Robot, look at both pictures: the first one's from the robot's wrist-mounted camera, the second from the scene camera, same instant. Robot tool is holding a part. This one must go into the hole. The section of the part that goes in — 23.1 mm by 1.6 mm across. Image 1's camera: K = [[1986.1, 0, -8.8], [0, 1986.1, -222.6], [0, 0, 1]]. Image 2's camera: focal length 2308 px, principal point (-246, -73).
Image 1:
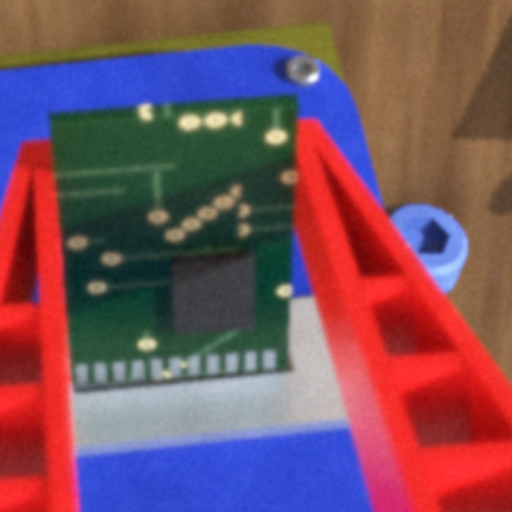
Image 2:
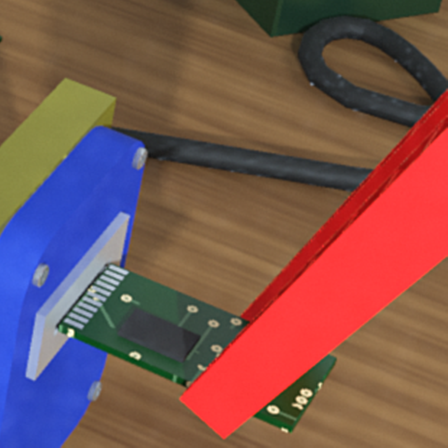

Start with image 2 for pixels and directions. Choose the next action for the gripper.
Roll the part 2° counterclockwise, as seen from its back end. Then slide it straight in.
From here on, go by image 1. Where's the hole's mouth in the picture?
(179, 371)
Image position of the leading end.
(179, 371)
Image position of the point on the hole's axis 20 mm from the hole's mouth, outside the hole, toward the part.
(178, 264)
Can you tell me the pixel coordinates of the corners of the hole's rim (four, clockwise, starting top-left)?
(70, 375), (286, 352), (289, 368), (72, 391)
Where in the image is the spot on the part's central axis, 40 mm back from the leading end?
(173, 142)
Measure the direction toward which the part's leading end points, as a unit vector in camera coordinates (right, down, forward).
[0.08, 0.74, 0.67]
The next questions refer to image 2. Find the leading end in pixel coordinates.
(84, 296)
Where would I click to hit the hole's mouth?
(83, 296)
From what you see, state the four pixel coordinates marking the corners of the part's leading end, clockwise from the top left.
(110, 262), (108, 269), (57, 331), (58, 324)
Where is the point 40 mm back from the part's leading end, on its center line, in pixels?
(287, 383)
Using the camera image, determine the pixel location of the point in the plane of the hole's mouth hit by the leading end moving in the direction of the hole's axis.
(83, 295)
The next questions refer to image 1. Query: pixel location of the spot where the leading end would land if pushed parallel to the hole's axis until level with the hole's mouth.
(179, 372)
